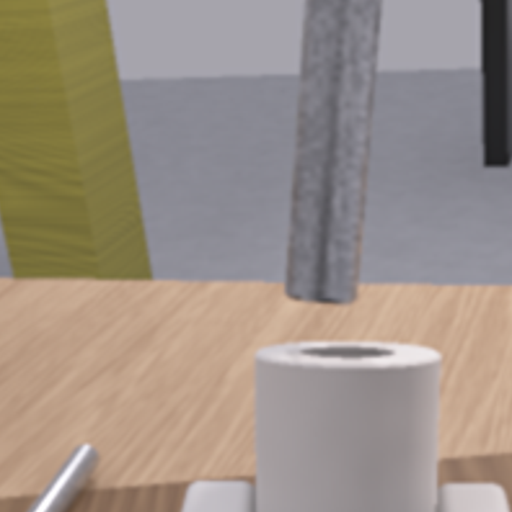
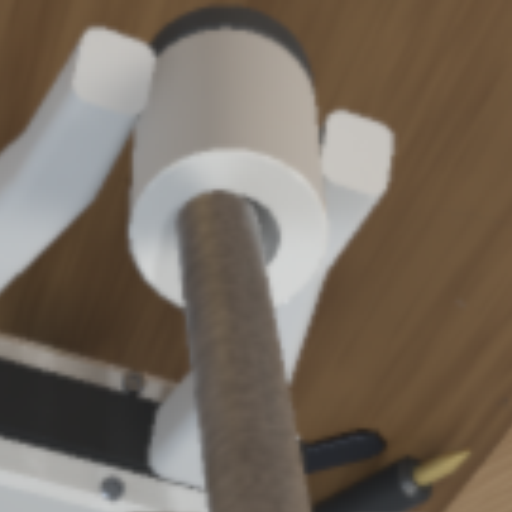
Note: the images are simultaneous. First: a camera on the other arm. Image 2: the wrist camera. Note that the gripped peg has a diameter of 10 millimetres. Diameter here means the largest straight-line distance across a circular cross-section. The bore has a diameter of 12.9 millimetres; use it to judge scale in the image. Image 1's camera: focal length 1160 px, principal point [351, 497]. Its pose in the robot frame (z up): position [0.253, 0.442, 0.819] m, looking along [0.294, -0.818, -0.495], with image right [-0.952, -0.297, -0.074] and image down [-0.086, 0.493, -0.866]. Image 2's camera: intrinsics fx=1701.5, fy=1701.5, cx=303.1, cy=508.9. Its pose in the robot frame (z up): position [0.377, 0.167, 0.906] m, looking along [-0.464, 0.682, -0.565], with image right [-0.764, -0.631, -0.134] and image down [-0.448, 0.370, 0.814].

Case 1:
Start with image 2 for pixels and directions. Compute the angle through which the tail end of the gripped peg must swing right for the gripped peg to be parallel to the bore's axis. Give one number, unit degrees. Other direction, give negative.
-4
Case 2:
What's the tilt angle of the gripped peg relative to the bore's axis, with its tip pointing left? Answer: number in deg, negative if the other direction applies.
+4
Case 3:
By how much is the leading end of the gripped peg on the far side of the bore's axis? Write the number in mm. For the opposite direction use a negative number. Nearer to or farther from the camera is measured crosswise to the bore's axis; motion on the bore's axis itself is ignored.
-6.4
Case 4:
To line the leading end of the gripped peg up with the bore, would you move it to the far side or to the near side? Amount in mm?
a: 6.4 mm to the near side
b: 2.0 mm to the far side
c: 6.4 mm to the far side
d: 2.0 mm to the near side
c
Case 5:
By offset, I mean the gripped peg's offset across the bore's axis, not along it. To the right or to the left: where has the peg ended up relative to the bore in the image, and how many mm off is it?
To the left, 1.6 mm
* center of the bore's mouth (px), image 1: [347, 352]
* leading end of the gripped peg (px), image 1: [320, 301]
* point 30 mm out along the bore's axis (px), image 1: [350, 117]
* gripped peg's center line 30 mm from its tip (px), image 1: [338, 71]
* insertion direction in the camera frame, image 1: [-0.01, 0.97, 0.25]
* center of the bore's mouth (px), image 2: [229, 238]
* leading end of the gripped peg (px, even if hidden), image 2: [216, 222]
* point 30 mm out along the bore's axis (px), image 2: [233, 388]
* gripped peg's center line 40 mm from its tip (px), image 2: [248, 439]
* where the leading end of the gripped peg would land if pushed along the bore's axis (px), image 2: [215, 194]
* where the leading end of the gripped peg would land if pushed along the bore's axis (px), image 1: [320, 346]
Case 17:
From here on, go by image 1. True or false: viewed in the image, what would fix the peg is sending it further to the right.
True
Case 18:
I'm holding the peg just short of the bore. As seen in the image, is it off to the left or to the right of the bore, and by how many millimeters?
To the left, 3.7 mm
